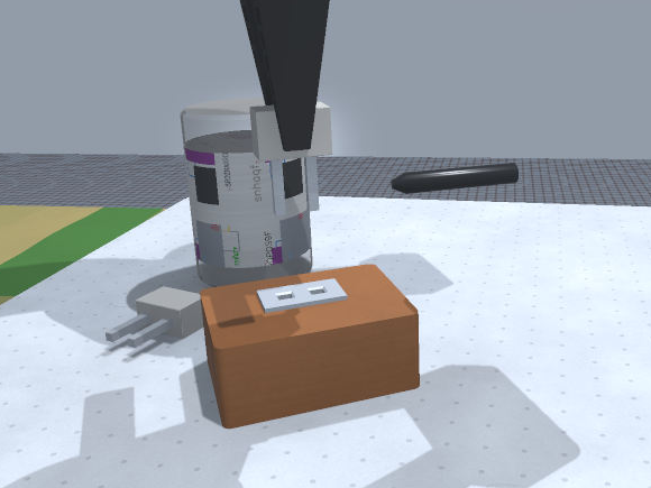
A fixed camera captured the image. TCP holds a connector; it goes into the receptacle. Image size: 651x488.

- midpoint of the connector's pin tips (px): x=296, y=211
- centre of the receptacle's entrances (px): x=301, y=292
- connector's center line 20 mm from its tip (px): x=292, y=156
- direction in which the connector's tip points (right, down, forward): [0.02, 0.96, 0.29]
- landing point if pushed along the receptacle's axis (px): x=302, y=293
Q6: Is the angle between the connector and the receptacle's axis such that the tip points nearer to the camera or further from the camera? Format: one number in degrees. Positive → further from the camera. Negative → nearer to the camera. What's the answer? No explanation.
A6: 0
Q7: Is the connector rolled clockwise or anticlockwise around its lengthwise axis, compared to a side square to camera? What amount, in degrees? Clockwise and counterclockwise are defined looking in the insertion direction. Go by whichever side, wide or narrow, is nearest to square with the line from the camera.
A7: anticlockwise, 11°
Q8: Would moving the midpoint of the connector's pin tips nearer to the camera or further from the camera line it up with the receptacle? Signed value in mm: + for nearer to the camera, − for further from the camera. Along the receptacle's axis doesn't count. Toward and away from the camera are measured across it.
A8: -1
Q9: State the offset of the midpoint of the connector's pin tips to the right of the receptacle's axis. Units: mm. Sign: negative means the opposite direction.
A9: 0
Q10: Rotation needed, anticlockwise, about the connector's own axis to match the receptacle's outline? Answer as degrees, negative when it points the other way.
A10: 0
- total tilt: 0°
